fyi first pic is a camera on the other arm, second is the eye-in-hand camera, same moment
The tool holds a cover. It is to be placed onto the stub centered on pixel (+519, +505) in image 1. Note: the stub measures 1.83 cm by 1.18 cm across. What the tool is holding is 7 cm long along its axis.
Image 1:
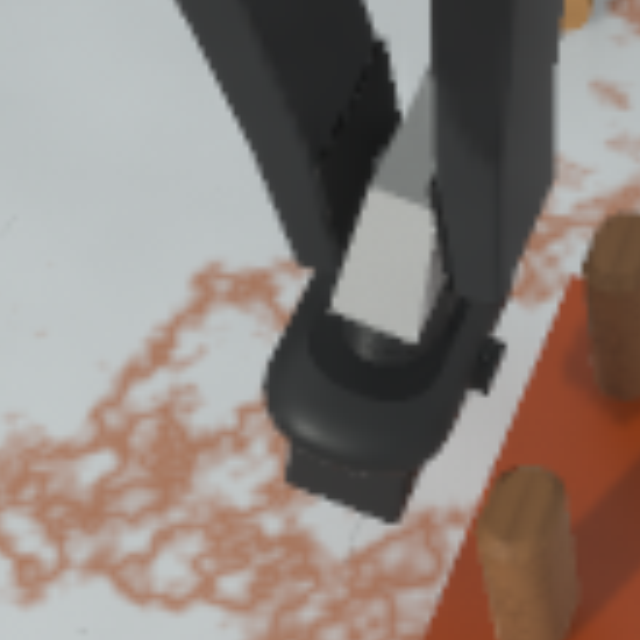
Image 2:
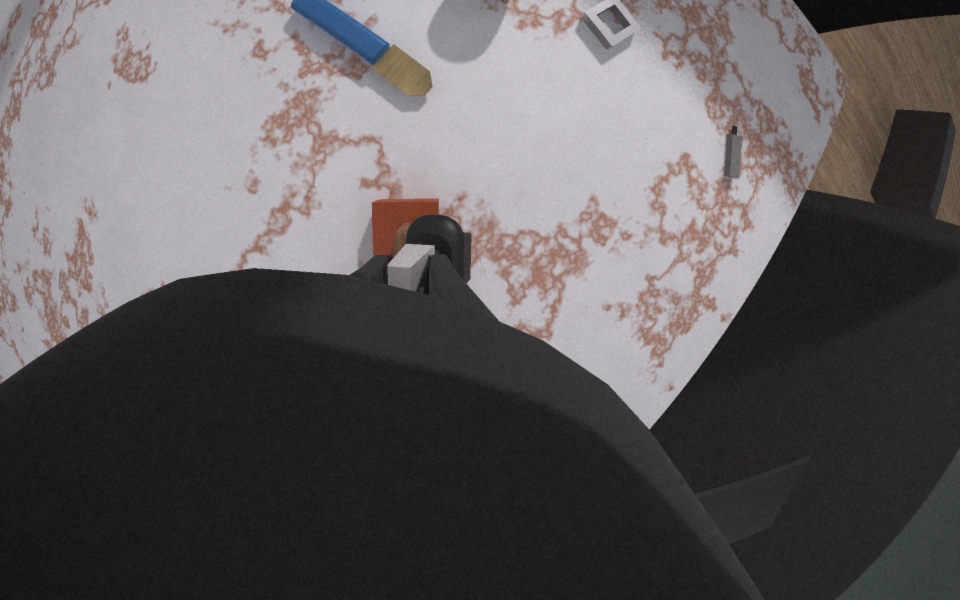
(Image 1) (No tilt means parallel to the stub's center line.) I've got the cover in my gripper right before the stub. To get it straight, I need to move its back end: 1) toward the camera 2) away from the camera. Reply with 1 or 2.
2

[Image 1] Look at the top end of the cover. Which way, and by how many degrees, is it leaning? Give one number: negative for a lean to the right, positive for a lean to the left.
-15°

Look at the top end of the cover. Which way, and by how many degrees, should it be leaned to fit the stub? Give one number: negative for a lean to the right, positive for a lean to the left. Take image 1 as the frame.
+15°

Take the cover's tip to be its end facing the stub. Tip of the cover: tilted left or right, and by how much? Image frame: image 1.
Left by 15°

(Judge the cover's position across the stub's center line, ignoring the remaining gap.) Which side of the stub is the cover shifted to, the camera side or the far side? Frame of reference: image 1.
The far side, 15.7 mm.

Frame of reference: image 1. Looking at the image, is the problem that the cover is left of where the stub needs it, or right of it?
It's left of it.

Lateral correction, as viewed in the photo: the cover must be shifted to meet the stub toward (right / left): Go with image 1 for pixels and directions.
Right

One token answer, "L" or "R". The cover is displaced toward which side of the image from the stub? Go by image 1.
L
